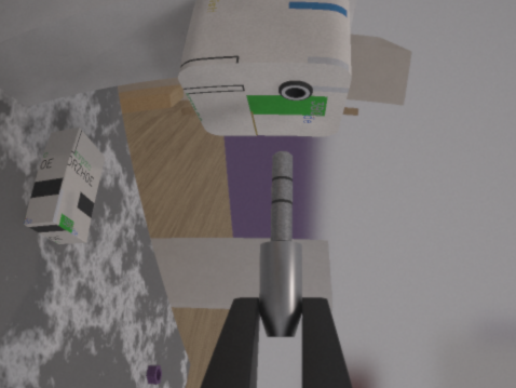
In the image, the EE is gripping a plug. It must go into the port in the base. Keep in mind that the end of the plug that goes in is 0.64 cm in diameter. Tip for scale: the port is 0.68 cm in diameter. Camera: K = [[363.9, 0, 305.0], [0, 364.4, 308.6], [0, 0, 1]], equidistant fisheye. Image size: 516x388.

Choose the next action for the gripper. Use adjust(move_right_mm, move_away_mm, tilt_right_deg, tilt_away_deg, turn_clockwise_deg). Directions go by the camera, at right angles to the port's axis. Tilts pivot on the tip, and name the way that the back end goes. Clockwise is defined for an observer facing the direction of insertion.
adjust(3.1, -4.6, -2, 4, 0)
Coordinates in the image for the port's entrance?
(295, 92)
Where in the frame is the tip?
(282, 154)
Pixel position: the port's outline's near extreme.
(296, 87)
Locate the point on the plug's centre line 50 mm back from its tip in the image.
(280, 313)
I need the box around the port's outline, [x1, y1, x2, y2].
[285, 87, 306, 98]
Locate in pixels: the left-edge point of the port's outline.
(285, 92)
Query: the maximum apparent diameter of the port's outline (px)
21 px
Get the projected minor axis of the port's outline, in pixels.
11 px
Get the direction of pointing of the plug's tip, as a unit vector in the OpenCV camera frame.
[0.00, -1.00, 0.04]
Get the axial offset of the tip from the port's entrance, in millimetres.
20.7 mm
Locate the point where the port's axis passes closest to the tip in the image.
(292, 149)
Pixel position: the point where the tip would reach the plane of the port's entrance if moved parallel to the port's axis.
(285, 99)
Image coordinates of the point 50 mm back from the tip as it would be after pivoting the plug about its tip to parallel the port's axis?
(276, 313)
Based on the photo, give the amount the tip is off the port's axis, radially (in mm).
5.5 mm
